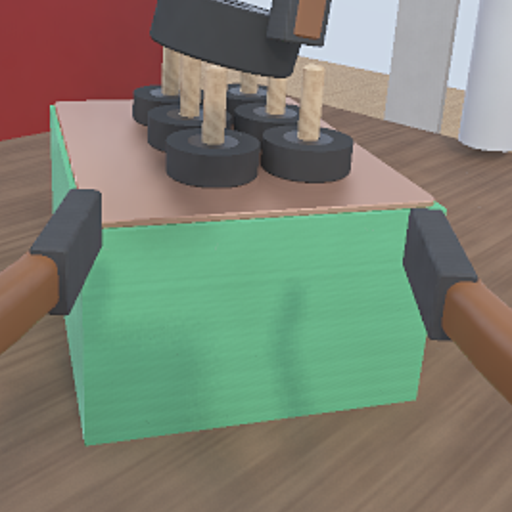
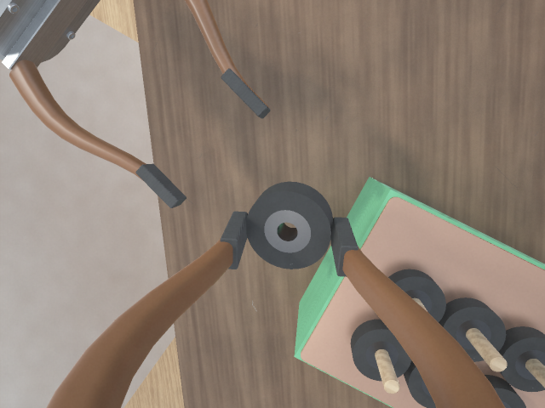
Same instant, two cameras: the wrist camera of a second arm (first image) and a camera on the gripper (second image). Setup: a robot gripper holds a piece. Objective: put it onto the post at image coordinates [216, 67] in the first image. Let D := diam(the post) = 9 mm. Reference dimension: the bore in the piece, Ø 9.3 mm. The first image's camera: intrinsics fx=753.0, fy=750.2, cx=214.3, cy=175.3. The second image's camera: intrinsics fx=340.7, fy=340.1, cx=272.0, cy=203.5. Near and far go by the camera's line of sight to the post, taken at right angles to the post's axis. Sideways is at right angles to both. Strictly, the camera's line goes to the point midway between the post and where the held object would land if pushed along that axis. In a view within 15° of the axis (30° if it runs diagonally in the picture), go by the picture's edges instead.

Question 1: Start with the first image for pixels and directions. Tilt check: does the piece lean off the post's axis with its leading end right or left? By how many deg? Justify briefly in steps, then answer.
Leading end at (220, 56)
10 mm back along its center line: (231, 18)
If it were straight, that would be at (222, 17)
The difference has a component of 8.9 px right
At about 3.94 px/mm, that's 8.9 / 3.94 = 2.3 mm
Its tail end leans asin(2.3 / 10) = 13° that way, so its leading end points left
Answer: Left, 13°
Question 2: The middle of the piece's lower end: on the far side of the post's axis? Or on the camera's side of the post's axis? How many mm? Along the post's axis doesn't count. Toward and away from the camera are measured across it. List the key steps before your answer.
The first image: leading end at (220, 56), post at (216, 67)
The second image: leading end at (292, 219), post at (430, 330)
Let g be the gap along the axis, d the offset away from the first image's camera, and s the offset to the right in the first image
s ≈ 1.1 mm
In the first image it looks 2.8 mm out along the axis: 0.98 g + 0.2 d = 2.8
In the second image it looks -67.3 mm out along the axis: 0.55 g + 0.8 d + 0.22 s = -67.3
Solving: g = 23.4 mm, d = -100.5 mm
Answer: Camera's side, 100.5 mm
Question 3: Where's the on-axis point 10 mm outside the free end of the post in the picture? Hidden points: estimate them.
(217, 41)
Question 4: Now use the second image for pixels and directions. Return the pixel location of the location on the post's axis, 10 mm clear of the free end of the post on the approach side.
(436, 340)
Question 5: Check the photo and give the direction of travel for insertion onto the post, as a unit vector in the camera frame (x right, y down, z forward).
[0.12, -0.17, 0.98]
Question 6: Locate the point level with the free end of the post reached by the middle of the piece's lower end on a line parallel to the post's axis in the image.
(295, 209)
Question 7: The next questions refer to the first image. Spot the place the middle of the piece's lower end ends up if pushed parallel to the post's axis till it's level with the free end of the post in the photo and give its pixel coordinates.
(216, 141)
